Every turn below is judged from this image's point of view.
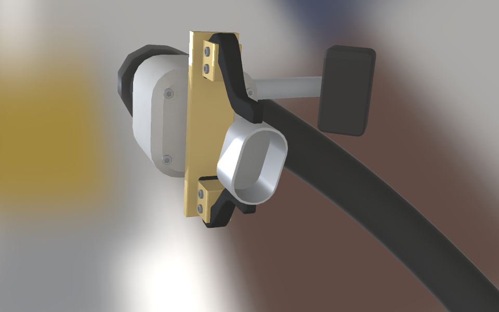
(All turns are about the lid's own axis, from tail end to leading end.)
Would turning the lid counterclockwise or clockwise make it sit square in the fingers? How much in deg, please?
13 deg counterclockwise
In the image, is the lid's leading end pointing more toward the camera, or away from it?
Toward
